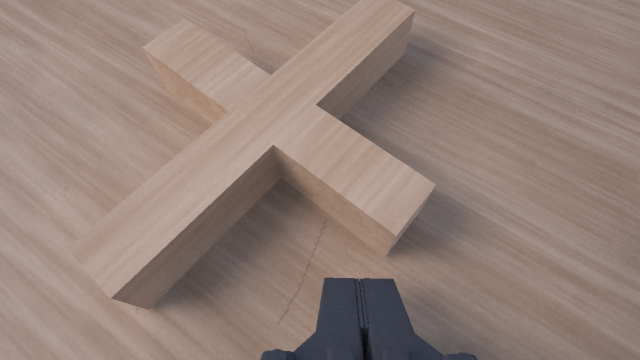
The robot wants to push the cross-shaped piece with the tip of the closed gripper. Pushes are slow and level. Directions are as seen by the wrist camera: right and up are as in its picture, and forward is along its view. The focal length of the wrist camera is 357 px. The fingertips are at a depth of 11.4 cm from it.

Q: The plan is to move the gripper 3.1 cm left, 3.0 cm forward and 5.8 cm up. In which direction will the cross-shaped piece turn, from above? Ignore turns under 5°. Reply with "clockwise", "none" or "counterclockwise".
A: none

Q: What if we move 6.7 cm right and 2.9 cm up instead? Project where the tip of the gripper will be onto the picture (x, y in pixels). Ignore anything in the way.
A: [566, 216]

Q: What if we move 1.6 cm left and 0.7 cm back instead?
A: [305, 315]

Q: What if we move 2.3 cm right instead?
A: [429, 306]

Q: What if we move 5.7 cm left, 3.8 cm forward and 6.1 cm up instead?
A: [213, 132]
